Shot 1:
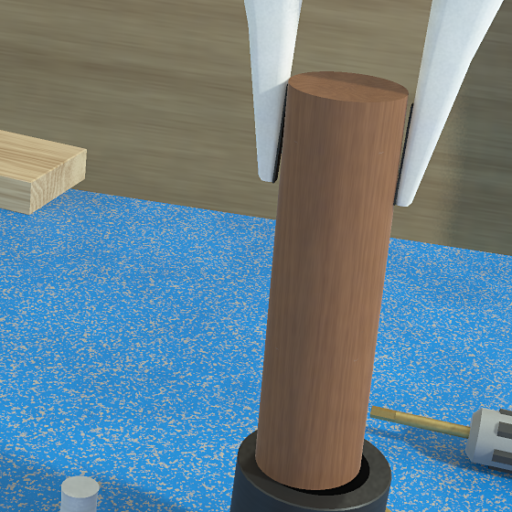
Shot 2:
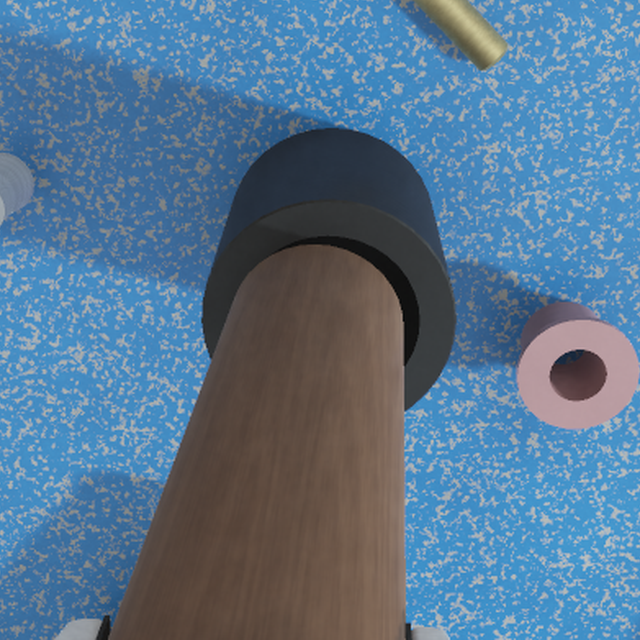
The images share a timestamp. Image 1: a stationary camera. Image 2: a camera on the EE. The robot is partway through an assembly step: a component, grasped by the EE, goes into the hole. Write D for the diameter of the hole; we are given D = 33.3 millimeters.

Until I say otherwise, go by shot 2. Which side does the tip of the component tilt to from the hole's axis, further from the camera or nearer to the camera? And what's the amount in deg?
0°

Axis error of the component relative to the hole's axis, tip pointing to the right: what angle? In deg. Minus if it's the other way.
3

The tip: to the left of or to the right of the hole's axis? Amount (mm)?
Left, 2.1 mm

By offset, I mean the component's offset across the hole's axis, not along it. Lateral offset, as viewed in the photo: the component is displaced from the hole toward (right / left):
Left
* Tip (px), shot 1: (307, 459)
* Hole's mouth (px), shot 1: (314, 462)
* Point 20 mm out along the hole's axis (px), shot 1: (324, 404)
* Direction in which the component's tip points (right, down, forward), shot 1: [-0.09, 0.93, 0.37]
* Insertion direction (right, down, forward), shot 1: [-0.13, 0.92, 0.38]
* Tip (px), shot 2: (316, 326)
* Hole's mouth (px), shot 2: (328, 322)
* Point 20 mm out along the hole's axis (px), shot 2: (326, 370)
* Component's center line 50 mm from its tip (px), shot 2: (291, 470)
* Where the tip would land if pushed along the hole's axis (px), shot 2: (316, 324)
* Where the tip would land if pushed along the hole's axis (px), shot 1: (307, 461)
